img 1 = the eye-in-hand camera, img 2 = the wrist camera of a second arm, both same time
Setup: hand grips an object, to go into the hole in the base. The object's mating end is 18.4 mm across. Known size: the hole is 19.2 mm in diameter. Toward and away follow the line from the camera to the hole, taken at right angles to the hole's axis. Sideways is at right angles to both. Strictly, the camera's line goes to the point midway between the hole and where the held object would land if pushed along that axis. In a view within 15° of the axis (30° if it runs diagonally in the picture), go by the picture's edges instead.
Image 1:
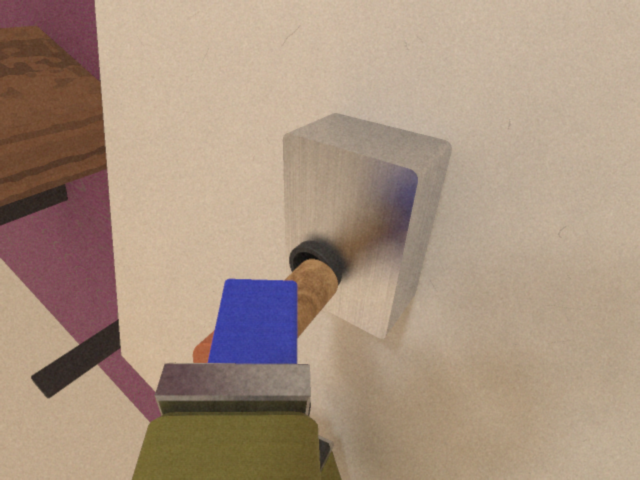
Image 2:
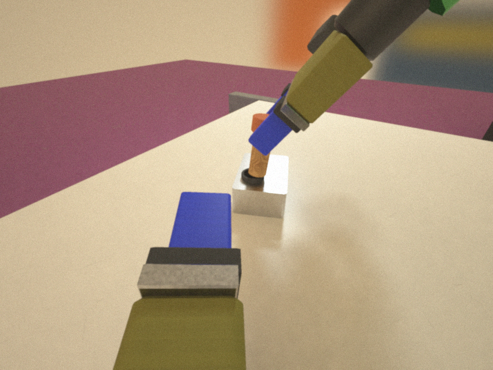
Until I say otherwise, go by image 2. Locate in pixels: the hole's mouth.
(253, 173)
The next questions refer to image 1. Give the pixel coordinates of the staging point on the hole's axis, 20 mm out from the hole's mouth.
(280, 299)
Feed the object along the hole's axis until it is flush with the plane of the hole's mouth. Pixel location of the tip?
(319, 277)
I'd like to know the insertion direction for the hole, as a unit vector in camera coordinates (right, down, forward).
[0.57, -0.47, 0.68]
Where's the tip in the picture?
(317, 279)
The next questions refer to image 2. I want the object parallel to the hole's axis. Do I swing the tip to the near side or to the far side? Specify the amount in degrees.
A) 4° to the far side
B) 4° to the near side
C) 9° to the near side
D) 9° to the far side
A
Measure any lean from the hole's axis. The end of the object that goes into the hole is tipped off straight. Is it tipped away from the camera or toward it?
toward
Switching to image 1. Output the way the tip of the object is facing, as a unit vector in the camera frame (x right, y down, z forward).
[0.48, -0.43, 0.77]
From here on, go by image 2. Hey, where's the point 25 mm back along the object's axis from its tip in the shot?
(261, 150)
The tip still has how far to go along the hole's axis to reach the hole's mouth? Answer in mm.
1.3 mm
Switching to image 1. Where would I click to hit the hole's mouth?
(310, 271)
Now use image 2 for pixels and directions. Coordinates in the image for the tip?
(257, 172)
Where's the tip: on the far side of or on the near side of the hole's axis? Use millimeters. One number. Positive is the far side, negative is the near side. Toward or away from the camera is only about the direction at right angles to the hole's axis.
-1.2
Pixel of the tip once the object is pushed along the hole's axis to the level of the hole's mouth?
(257, 174)
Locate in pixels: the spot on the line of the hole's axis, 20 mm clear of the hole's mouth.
(253, 155)
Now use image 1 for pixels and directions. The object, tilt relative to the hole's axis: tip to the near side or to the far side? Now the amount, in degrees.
7° to the far side
